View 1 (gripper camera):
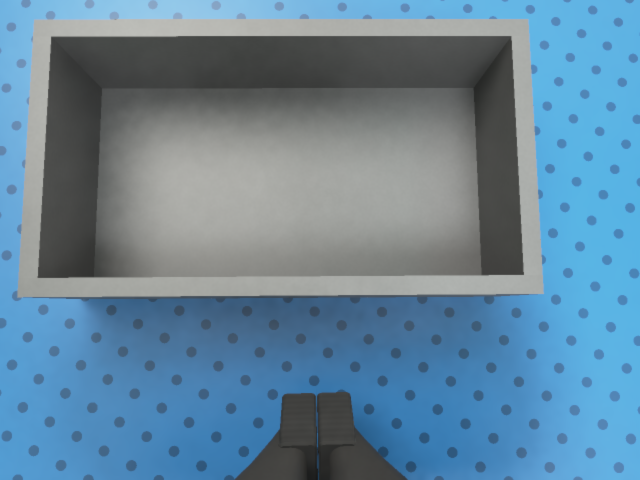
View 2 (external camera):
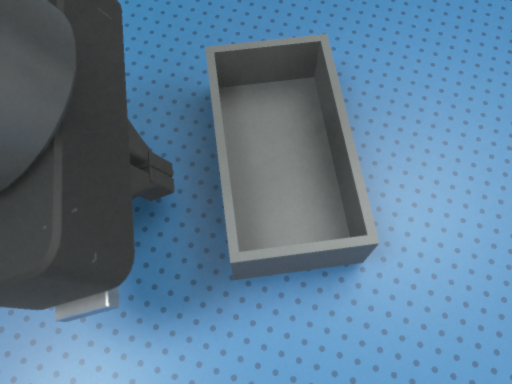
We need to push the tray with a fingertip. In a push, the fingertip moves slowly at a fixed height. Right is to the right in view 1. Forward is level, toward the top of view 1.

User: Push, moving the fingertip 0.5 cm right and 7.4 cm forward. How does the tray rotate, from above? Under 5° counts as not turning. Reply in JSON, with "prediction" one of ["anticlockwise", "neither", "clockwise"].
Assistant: {"prediction": "anticlockwise"}

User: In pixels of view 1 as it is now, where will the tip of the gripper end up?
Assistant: (335, 115)

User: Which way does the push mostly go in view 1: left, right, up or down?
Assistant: up
